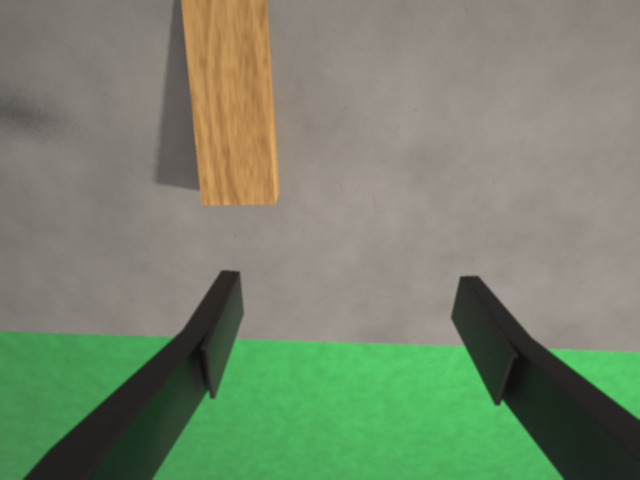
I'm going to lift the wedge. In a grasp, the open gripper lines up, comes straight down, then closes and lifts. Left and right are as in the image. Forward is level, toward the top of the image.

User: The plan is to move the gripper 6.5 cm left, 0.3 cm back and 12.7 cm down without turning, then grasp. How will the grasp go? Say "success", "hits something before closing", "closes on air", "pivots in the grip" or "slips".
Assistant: success

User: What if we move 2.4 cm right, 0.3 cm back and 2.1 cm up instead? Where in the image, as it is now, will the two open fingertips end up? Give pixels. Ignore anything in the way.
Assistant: (311, 341) and (560, 347)

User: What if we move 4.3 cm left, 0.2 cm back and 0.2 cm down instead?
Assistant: (121, 294) and (327, 299)

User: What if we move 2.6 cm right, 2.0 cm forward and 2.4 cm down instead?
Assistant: (319, 211) and (511, 215)

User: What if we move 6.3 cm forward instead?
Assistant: (219, 93) and (495, 98)

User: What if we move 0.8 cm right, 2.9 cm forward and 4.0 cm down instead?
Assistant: (277, 178) and (454, 182)

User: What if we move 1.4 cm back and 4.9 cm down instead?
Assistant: (266, 259) and (416, 263)

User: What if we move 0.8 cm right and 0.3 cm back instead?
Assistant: (266, 299) and (476, 304)
